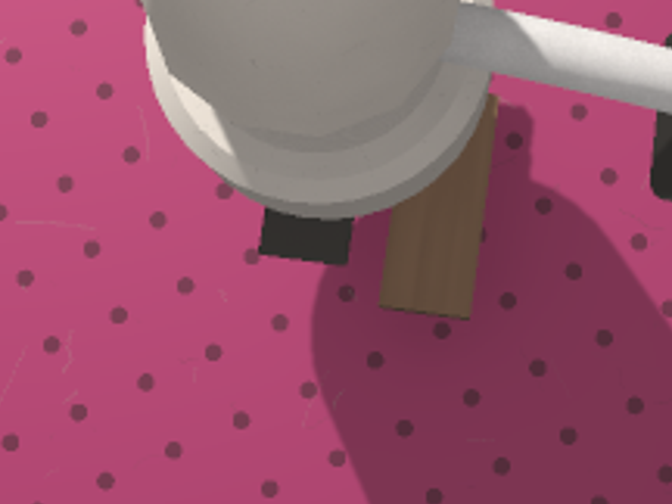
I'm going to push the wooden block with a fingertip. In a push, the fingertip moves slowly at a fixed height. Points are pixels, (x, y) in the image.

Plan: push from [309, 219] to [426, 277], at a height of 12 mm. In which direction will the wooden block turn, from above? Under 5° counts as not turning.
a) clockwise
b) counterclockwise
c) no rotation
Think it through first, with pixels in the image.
In the image, it goes mostly right.
The center of mass is at [439, 202].
The push's line passes below the center of mass.
Pushing right, below the center of mass, turns it counterclockwise.
Answer: b
